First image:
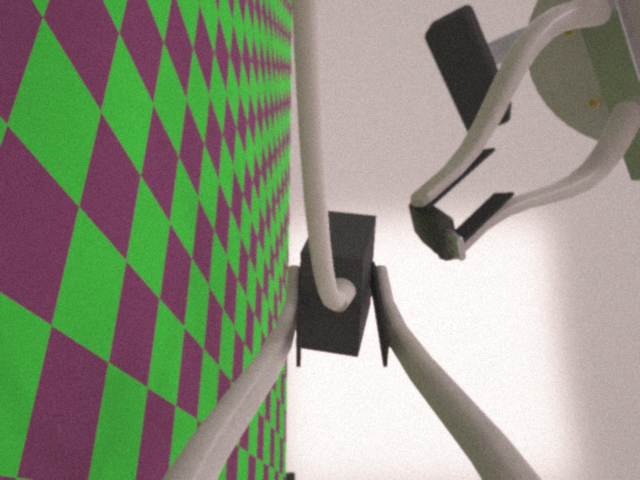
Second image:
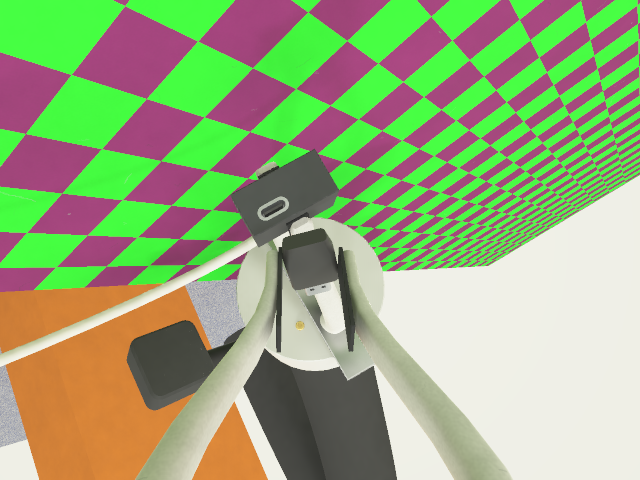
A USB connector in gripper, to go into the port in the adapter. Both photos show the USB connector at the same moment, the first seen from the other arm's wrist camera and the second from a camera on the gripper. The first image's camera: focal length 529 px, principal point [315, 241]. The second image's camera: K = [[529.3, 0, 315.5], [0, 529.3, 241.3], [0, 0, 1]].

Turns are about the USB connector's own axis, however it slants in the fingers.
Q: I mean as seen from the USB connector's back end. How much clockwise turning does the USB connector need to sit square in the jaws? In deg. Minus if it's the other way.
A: 10
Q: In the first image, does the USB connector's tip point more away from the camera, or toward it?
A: toward
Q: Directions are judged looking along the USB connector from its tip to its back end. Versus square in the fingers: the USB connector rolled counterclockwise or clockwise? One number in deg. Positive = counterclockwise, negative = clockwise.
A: -10
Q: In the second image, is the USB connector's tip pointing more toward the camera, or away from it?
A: away
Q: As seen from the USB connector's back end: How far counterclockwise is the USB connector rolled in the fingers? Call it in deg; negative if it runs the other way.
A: 10
